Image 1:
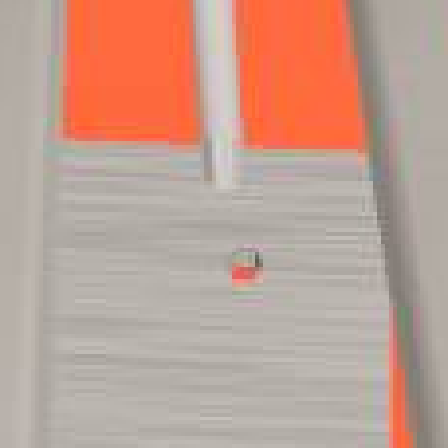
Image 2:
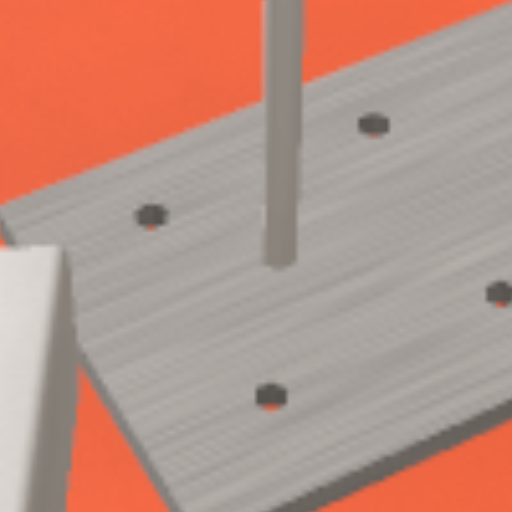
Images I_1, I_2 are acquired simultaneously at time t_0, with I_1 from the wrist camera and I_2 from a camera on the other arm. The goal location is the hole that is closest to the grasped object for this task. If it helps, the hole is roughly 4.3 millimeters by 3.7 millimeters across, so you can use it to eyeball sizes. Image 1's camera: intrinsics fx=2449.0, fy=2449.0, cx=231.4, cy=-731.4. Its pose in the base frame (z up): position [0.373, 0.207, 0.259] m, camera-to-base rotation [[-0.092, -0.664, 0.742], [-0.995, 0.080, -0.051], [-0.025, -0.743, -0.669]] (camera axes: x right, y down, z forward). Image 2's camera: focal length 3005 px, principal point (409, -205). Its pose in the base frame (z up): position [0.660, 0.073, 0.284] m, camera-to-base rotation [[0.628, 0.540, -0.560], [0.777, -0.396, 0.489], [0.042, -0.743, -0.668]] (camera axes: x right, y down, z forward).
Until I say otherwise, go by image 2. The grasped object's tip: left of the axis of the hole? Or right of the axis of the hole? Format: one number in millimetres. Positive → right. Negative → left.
0.6
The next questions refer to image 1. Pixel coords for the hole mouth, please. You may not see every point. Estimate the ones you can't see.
(244, 264)
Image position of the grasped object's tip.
(224, 172)
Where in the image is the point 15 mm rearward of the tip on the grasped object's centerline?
(218, 97)
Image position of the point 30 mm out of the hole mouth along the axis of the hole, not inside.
(237, 121)
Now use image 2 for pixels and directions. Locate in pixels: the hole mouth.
(271, 396)
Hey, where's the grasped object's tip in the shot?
(279, 258)
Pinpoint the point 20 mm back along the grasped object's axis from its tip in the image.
(282, 133)
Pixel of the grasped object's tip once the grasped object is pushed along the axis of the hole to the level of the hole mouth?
(276, 382)
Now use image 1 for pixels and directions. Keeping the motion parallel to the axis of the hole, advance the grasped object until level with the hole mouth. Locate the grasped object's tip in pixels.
(229, 276)
